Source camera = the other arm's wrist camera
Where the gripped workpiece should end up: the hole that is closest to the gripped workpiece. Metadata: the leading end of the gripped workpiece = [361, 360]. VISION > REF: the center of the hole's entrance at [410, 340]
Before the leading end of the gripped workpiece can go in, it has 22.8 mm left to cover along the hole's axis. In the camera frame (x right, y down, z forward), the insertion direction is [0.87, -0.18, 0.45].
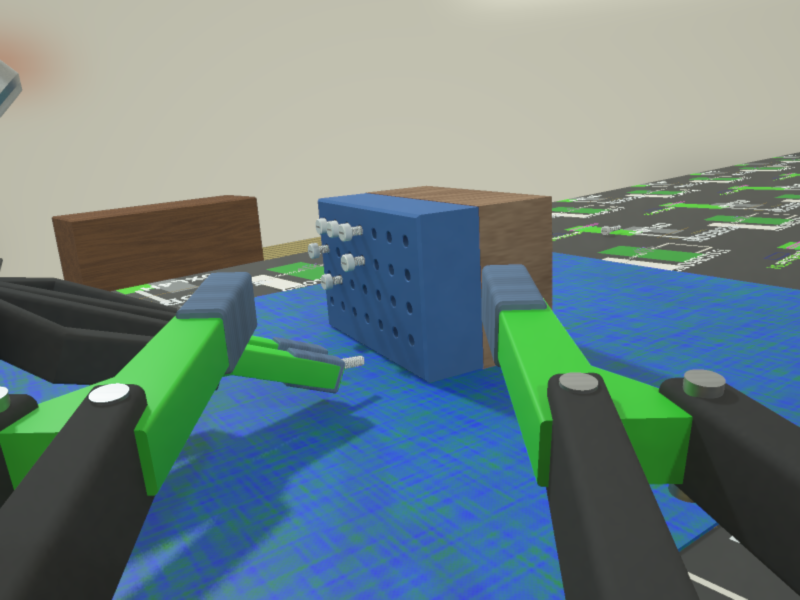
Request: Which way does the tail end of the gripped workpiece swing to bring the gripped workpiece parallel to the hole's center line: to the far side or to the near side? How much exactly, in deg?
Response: far side, 15°
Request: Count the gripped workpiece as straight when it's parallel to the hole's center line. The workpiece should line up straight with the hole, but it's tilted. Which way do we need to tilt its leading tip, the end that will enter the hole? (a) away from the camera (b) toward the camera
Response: b
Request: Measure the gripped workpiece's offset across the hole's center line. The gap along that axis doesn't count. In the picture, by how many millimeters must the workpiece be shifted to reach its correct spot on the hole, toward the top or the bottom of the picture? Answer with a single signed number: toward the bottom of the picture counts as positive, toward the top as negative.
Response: -3.3 mm
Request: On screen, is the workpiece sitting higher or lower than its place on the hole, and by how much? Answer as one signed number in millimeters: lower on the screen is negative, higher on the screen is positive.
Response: -3.3 mm
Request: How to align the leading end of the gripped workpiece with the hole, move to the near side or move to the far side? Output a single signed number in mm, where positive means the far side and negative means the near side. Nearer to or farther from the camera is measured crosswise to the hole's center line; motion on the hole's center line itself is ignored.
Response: -1.7
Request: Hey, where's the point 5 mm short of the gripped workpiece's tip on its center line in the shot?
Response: [351, 362]
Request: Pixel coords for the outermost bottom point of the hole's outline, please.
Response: [412, 345]
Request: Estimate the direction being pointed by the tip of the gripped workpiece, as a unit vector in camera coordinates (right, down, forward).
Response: [0.75, -0.07, 0.66]
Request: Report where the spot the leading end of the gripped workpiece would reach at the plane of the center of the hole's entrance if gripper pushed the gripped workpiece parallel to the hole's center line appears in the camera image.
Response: [411, 348]
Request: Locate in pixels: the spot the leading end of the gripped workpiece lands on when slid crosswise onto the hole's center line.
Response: [361, 352]
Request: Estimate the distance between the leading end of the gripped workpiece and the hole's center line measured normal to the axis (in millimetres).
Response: 3.7 mm
